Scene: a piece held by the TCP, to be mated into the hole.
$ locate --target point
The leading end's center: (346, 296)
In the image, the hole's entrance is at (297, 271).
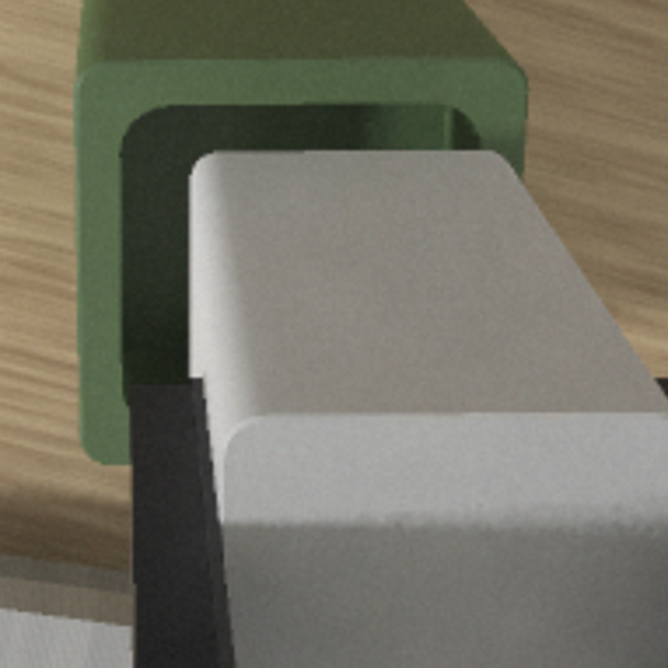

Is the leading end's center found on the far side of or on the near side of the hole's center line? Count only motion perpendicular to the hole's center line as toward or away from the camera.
Far side
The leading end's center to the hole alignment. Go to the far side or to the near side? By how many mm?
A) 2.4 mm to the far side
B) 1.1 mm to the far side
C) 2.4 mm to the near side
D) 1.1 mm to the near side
C
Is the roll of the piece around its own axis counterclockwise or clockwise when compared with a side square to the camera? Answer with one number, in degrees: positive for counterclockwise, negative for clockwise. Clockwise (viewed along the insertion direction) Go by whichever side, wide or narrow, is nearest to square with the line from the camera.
-18
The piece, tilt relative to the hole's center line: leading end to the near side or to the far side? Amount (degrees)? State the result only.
0°
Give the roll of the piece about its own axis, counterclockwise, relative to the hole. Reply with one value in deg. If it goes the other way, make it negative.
0
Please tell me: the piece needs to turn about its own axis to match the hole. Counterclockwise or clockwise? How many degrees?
0°
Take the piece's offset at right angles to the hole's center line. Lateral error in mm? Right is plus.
3.3 mm
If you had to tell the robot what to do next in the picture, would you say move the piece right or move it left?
I'd say move it left.
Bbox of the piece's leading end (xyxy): [189, 148, 512, 436]
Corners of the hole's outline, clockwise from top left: (119, 105), (484, 102), (465, 426), (122, 430)
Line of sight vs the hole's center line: 28°
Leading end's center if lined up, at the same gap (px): (300, 282)
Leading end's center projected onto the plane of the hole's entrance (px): (343, 285)
